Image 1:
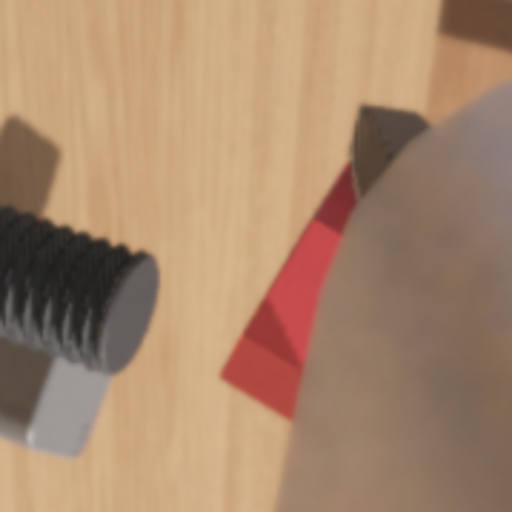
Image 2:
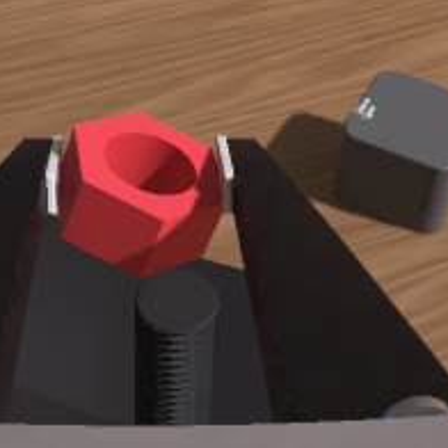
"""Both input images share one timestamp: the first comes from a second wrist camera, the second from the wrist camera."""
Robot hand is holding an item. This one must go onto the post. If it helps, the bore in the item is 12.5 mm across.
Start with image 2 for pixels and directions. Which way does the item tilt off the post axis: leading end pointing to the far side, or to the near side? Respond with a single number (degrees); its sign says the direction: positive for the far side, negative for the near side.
-7
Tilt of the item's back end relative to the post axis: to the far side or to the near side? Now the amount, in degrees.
Far side, 7 degrees
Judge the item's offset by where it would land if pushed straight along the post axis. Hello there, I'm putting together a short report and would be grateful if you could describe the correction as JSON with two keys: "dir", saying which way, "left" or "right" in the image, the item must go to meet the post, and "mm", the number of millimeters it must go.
{"dir": "right", "mm": 6.9}
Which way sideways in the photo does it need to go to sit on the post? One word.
right
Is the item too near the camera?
No
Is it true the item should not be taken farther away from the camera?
Yes
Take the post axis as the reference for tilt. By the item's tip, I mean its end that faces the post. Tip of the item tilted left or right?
Left
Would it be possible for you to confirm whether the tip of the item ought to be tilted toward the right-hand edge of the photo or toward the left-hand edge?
It ought to be tilted toward the right-hand edge.
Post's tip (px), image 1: [133, 316]
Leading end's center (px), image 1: [281, 269]
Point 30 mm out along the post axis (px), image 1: [458, 428]
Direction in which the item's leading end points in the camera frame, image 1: [-0.85, -0.51, 0.10]
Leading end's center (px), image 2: [127, 220]
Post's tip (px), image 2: [177, 299]
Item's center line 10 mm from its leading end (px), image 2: [150, 164]
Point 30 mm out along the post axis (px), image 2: [183, 139]
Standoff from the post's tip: 11.3 mm
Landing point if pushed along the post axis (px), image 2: [127, 275]
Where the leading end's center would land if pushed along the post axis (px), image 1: [164, 231]
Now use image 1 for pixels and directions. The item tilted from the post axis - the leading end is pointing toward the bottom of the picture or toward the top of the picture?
Up
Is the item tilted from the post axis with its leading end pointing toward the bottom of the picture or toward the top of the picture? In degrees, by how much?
Up, 13 degrees
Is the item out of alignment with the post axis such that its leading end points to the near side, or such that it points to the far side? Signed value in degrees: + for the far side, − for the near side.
-14
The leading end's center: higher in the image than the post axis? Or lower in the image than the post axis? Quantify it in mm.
Higher, 8.0 mm
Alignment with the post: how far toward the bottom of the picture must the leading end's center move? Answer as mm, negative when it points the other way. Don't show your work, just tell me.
8.0
